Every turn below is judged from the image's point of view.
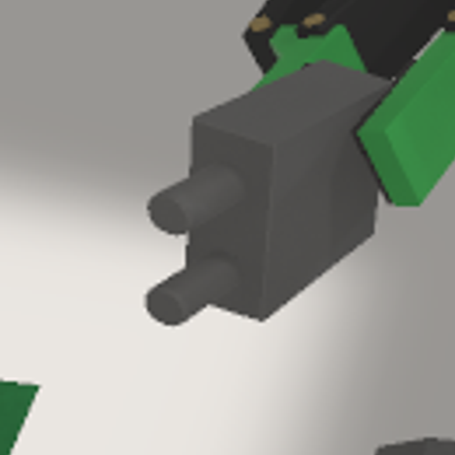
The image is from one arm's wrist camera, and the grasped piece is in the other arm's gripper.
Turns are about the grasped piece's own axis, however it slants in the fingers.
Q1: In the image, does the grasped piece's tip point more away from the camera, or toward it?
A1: Toward
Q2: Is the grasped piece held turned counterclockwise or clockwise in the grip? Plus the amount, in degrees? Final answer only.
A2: Clockwise, 19.8°
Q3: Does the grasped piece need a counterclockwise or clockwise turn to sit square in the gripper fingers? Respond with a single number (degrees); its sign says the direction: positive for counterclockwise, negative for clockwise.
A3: 19.8
